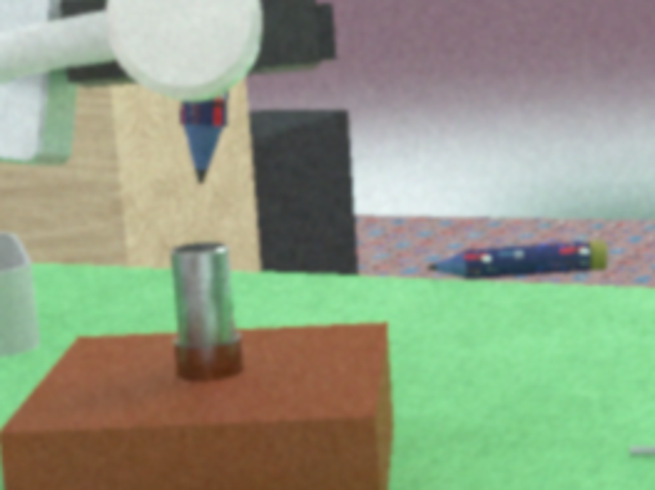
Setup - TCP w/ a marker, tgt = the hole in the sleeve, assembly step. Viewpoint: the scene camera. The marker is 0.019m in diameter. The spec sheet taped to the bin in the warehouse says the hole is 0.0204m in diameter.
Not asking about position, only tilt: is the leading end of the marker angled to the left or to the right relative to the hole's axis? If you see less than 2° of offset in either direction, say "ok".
left

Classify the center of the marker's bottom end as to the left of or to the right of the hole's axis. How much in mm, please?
right, 2.8 mm

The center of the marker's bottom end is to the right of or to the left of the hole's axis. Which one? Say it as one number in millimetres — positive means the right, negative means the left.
2.8

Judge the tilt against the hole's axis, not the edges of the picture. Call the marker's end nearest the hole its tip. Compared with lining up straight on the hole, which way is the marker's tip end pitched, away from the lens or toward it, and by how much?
Toward the lens, 9°

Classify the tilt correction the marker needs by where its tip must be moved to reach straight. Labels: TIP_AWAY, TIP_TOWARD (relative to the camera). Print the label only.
TIP_AWAY

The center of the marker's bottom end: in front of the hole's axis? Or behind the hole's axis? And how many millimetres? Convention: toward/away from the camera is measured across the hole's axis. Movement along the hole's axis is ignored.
Unclear from this view: somewhere between 8.0 mm in front and 14.0 mm behind. I'd look again from closer, or from another side.
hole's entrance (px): [199, 247]
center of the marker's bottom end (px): [200, 184]
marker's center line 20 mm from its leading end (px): [202, 133]
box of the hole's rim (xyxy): [173, 242, 224, 253]
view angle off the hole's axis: 79°
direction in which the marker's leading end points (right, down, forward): [-0.05, 1.00, 0.08]
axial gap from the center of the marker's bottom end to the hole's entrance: 24.8 mm
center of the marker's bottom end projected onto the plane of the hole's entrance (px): [206, 245]
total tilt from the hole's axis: 12°
